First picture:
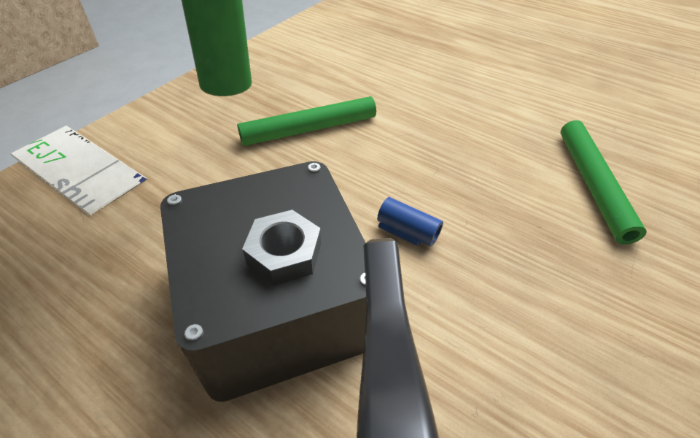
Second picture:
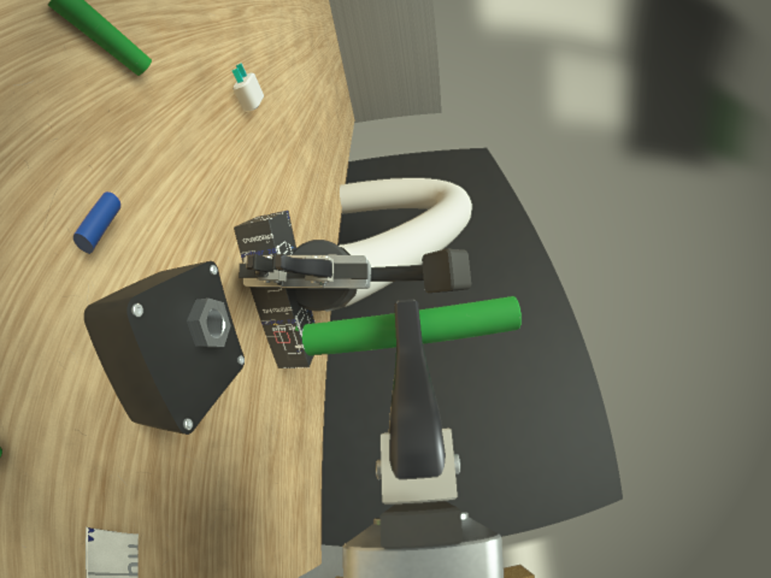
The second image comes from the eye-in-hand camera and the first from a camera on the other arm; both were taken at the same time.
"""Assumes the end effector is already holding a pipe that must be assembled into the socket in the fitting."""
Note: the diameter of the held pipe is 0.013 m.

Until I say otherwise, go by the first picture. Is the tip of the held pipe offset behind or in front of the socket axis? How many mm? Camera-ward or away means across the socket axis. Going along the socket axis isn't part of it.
9.8 mm behind
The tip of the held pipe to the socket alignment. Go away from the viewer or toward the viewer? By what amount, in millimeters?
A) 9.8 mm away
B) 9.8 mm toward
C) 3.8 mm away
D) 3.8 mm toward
B
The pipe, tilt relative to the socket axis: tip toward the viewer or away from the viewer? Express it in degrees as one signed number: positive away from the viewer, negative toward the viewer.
-2
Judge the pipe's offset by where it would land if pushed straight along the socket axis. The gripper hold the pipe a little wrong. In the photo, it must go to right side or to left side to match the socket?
Right side
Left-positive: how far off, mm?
7.5 mm
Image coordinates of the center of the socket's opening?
[282, 238]
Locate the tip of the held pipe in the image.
[225, 83]
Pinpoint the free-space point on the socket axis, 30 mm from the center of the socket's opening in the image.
[271, 169]
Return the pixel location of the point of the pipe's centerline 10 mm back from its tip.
[219, 44]
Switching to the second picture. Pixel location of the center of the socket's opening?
[216, 323]
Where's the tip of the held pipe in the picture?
[308, 340]
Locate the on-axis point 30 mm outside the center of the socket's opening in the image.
[267, 319]
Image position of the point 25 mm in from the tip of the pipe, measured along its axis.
[368, 333]
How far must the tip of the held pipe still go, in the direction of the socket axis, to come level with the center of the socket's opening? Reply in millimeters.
52.1 mm
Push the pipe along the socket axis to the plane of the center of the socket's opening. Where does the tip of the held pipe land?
[209, 344]
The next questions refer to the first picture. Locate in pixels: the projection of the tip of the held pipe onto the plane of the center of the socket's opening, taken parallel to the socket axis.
[255, 221]
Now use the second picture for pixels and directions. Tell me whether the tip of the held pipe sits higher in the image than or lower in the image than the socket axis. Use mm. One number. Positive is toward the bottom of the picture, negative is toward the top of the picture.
+10.2
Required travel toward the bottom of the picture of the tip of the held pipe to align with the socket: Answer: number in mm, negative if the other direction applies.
-10.2
